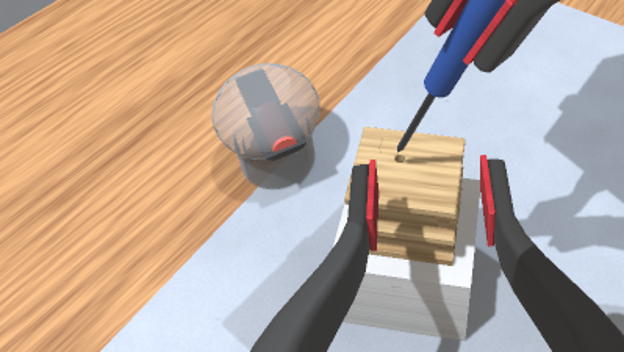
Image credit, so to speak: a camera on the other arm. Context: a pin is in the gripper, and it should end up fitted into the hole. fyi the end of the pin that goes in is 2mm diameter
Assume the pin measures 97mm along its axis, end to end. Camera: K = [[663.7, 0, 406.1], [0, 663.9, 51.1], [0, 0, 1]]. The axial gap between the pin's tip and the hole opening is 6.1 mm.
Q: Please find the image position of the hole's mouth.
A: [400, 157]
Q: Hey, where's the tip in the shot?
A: [398, 151]
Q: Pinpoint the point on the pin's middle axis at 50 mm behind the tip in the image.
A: [455, 55]
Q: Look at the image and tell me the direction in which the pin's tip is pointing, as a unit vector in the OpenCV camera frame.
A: [-0.26, 0.53, 0.81]
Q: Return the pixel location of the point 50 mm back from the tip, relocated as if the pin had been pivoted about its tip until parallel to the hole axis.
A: [392, 12]
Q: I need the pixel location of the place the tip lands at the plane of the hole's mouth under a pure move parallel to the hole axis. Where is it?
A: [398, 165]
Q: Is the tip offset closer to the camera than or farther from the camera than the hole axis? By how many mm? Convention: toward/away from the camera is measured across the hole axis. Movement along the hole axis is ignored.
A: closer, 2.6 mm
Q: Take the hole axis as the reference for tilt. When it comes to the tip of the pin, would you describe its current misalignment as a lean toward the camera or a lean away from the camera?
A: Away
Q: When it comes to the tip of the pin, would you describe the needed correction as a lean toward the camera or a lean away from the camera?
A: Toward
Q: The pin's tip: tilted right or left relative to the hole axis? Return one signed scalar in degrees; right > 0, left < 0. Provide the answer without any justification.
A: -15
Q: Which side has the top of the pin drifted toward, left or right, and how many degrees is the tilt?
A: Right, 15°
